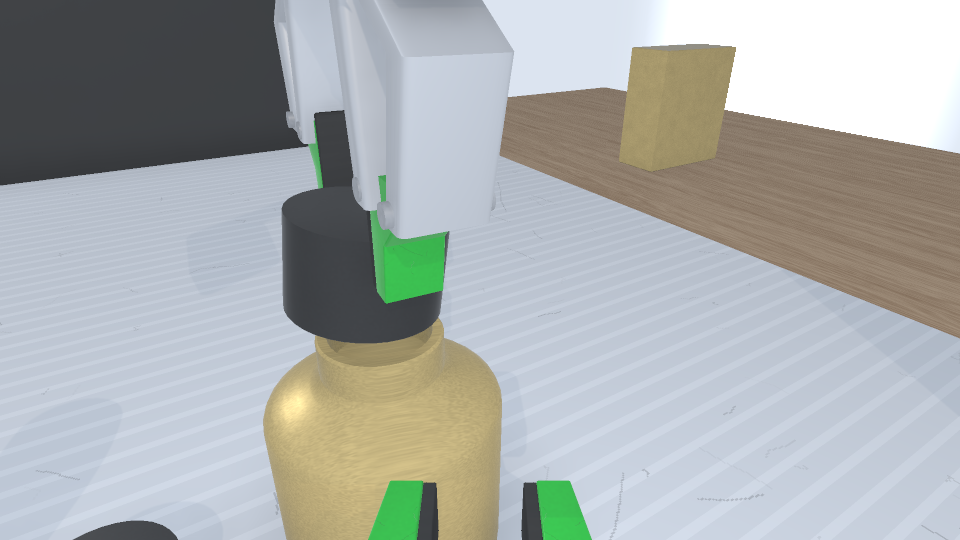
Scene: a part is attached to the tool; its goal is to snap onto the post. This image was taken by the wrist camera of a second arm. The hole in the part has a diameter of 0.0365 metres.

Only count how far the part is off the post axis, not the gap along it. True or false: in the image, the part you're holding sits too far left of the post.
True
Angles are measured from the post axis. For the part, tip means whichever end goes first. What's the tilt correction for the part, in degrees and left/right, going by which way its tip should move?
7.4° right
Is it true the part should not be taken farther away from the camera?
No
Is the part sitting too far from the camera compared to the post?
No
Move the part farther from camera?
Yes
